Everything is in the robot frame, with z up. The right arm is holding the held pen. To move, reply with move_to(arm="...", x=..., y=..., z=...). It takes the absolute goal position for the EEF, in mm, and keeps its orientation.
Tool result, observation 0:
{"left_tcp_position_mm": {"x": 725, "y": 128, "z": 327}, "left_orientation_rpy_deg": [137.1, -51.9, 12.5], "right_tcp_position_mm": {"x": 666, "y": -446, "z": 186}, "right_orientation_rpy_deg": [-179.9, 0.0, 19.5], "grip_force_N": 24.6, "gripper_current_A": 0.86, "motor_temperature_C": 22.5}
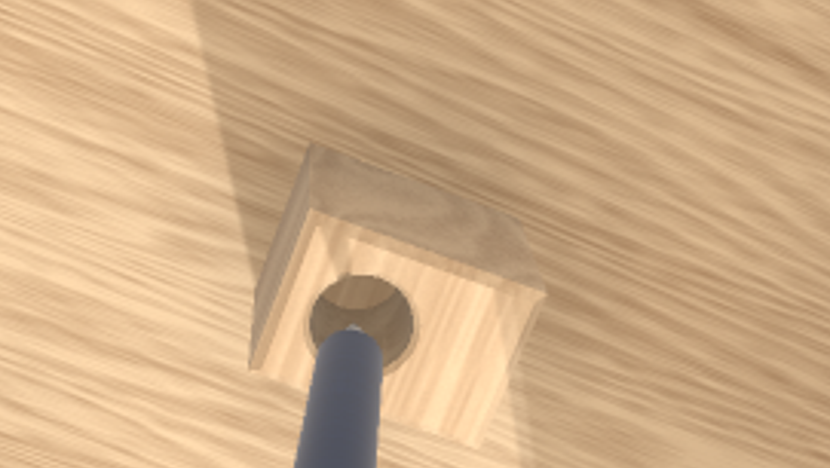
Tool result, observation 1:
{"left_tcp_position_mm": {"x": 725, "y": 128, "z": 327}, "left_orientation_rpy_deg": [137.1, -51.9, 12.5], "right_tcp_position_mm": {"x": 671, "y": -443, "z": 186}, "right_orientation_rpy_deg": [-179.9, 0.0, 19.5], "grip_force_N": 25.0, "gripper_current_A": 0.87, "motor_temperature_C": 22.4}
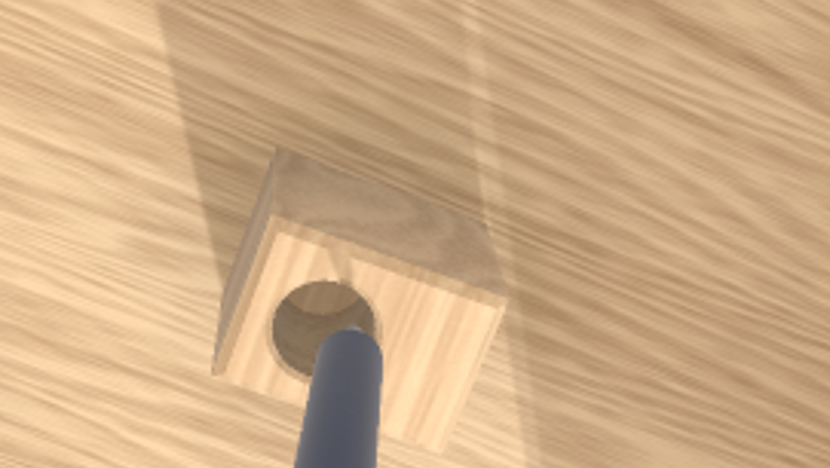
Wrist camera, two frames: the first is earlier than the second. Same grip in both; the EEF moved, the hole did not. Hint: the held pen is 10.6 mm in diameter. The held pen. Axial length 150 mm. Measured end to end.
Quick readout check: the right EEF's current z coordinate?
186 mm
